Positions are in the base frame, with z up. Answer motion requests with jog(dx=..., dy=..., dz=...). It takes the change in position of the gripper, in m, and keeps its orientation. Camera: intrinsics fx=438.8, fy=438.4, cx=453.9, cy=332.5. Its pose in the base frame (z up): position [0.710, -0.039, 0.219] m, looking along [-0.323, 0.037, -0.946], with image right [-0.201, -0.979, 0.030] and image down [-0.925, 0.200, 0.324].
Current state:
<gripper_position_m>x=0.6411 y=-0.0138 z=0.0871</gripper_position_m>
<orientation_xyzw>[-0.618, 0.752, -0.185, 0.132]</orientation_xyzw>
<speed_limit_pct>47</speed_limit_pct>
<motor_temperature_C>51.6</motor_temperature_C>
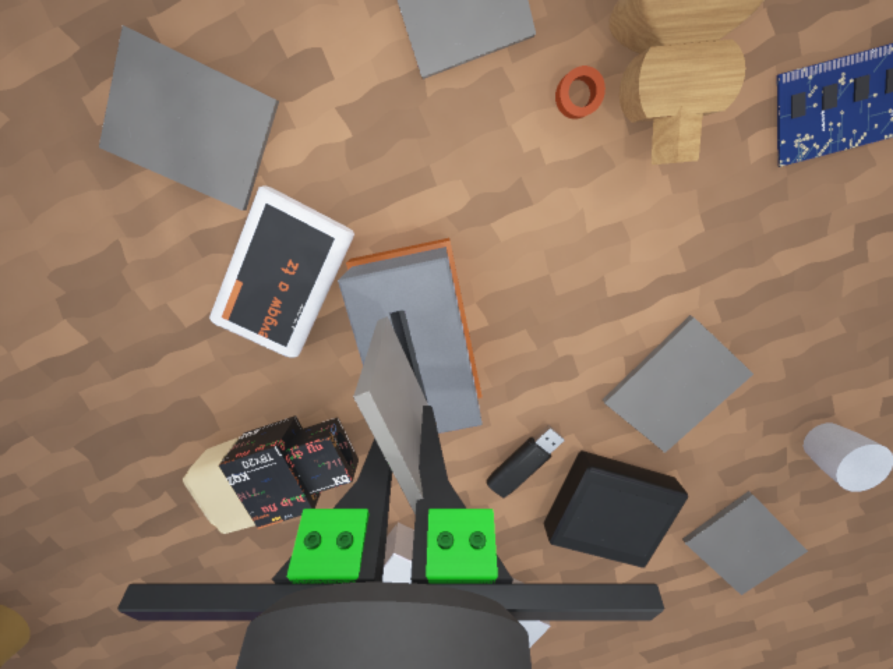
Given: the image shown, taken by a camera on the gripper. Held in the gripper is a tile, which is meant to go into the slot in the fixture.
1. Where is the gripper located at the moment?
x=0.6411 y=-0.0138 z=0.0871
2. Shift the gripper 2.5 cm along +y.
jog(dx=0.0000, dy=0.0250, dz=0.0000)
